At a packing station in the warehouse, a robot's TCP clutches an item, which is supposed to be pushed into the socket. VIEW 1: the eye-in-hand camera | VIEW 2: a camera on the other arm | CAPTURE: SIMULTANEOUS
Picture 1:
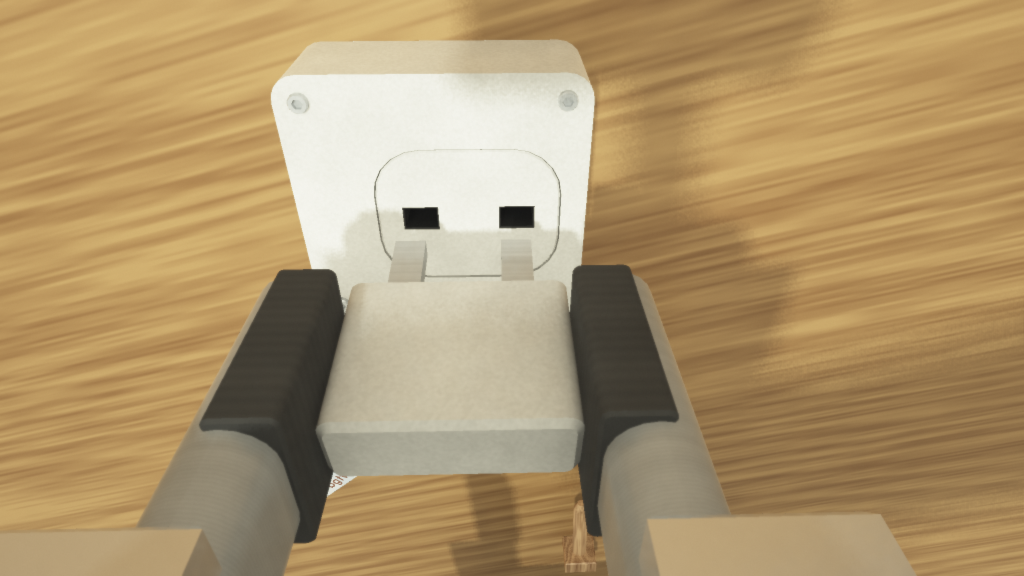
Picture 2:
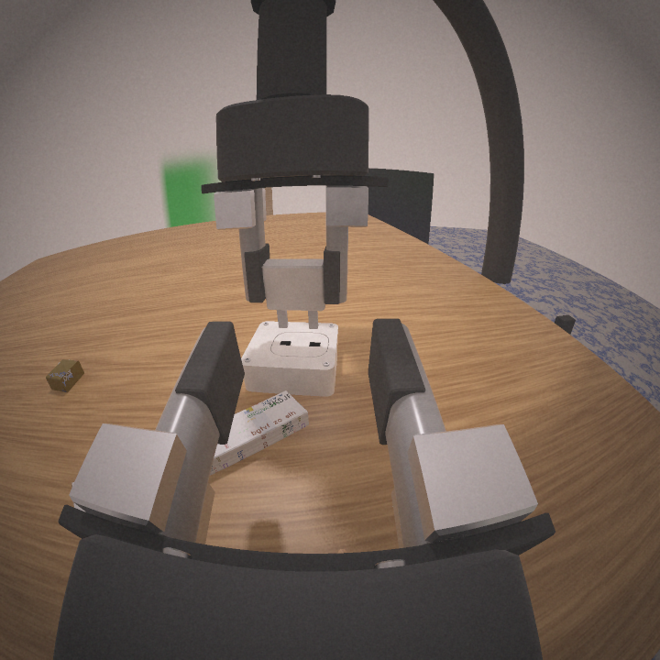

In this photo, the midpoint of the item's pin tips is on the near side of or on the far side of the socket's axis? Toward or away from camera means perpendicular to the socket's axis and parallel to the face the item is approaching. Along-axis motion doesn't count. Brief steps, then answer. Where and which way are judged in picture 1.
Picture 1: tip at [464, 246], socket at [469, 217]
Picture 2: tip at [298, 327], socket at [300, 343]
Let g be the gap along the axis, d the offset away from picture 1's camera, and s the offset to the right in picture 1
s ≈ -0.7 mm
In picture 1 it looks 6.0 mm out along the axis: 0.51 g + 0.86 d = 6.0
In picture 2 it looks 11.8 mm out along the axis: 0.84 g - 0.51 d - 0.16 s = 11.8
Solving: g = 13.3 mm, d = -0.9 mm
So: near side
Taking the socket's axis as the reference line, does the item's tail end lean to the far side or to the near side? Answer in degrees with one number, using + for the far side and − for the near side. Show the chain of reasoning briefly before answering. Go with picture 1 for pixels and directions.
Tip at [464, 246]
50 mm back along its center line: [452, 451]
If it were straight, that would be at [450, 433]
The difference has a component of 19.9 px to the far side
At about 4.32 px/mm, that's 19.9 / 4.32 = 4.6 mm
Its tail end leans asin(4.6 / 50) = 5° that way, so its tip points to the near side
So: 5
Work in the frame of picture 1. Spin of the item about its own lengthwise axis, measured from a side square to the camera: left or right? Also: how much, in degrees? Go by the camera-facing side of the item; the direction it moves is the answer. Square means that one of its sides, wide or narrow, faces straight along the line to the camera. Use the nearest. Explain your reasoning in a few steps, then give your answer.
Across its tip, its midline runs from [397, 247] to [530, 245]
Square to the camera, that would run from [396, 242] to [530, 250]
So it's rolled about 5° left
So: left, 5°
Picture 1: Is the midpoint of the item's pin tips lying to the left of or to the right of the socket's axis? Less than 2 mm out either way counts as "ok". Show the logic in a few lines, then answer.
Tip at [464, 246], socket at [469, 217]
Gap along the axis ≈ 13.3 mm
Pushed straight in, it lands at [466, 214]
Its miss has a component of 3.0 px left
Scale that way ≈ 4.36 px/mm
Offset = 3.0 / 4.36 = 0.7 mm
So: ok
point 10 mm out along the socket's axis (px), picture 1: [467, 241]
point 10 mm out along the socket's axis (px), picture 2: [299, 332]
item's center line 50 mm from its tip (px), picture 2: [293, 262]
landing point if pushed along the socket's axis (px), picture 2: [299, 343]
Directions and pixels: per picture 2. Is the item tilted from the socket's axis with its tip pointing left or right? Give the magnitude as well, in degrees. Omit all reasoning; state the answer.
right, 1°
